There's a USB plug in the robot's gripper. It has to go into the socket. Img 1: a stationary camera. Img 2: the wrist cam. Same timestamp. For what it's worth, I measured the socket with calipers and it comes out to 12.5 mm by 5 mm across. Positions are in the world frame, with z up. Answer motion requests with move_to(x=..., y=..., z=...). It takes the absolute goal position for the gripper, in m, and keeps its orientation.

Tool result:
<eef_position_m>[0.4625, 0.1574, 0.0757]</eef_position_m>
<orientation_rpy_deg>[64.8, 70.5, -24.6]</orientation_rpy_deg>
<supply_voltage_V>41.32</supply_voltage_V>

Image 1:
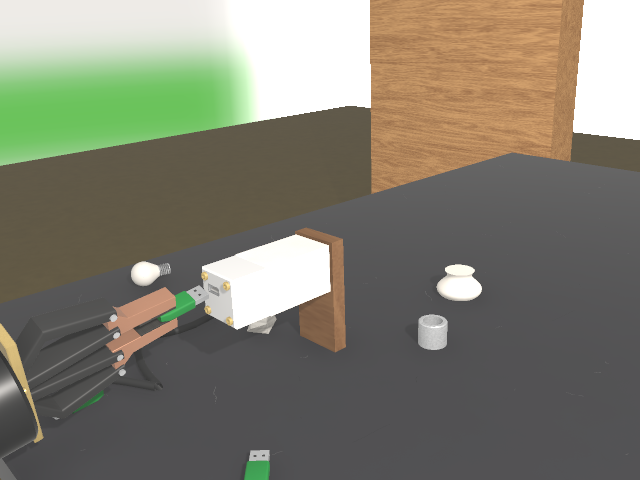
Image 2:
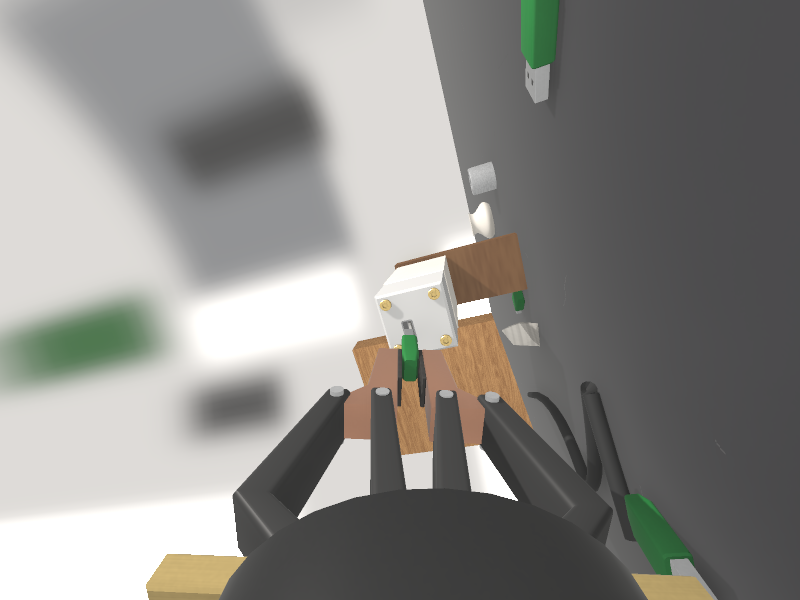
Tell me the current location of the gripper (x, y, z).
[0.4625, 0.1574, 0.0757]

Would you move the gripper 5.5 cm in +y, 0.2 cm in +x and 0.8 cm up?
move_to(x=0.4645, y=0.2124, z=0.0837)
